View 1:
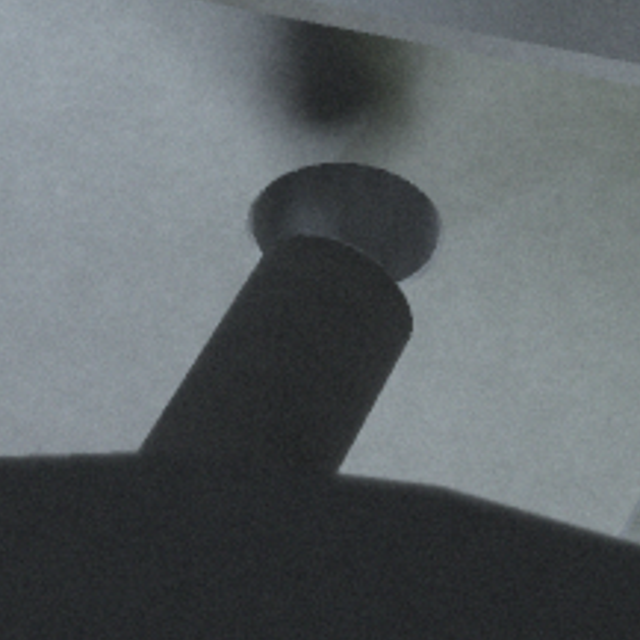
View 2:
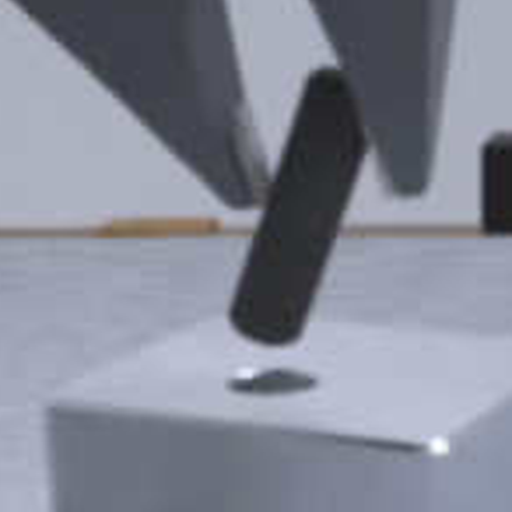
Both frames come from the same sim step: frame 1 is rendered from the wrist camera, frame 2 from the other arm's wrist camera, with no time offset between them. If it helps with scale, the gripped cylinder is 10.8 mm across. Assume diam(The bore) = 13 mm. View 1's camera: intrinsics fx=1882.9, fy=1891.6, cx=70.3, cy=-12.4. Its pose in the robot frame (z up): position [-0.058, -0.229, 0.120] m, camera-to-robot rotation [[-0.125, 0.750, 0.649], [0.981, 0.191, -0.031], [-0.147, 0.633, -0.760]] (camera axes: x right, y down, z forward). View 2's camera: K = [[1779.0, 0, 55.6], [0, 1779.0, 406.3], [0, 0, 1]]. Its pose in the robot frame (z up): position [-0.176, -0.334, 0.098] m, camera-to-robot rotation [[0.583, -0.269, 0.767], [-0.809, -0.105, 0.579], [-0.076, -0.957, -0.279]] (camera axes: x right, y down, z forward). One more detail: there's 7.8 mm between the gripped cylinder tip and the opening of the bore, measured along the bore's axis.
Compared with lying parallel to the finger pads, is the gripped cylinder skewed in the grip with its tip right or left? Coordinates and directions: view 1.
right
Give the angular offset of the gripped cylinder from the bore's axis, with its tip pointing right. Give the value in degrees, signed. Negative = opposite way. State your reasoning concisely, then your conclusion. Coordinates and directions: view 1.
Tip at (343, 283)
10 mm back along its center line: (278, 393)
If it were straight, that would be at (337, 406)
The difference has a component of 59.4 px left
At about 16.34 px/mm, that's 59.4 / 16.34 = 3.6 mm
Its rear end leans asin(3.6 / 10) = 21° that way, so its tip points right
So: 21
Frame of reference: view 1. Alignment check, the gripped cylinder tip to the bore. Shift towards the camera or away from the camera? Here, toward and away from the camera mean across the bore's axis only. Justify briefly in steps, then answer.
View 1: tip at (343, 283), bore at (344, 232)
View 2: tip at (260, 334), bore at (272, 381)
Let g be the gap along the axis, d the offset away from view 1's camera, and s the offset to the right in view 1
s ≈ 0.1 mm
In view 1 it looks 3.3 mm out along the axis: 0.73 g + 0.69 d = 3.3
In view 2 it looks 6.6 mm out along the axis: 0.96 g + 0.26 d + 0.09 s = 6.6
Solving: g = 7.8 mm, d = -3.5 mm
So: away
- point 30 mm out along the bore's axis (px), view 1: (325, 614)
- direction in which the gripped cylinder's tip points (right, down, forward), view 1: [0.50, -0.58, 0.65]
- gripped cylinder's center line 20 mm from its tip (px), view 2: (306, 202)
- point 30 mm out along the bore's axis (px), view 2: (263, 172)
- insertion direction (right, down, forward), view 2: [0.08, 0.96, 0.28]
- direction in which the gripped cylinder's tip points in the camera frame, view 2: [-0.26, 0.88, 0.41]
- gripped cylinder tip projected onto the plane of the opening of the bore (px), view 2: (263, 388)
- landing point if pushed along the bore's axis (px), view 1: (347, 197)
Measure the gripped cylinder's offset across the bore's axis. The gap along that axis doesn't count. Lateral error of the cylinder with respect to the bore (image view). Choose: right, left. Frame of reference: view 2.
Left
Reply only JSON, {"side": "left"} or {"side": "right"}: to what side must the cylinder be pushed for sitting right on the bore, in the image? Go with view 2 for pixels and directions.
{"side": "right"}
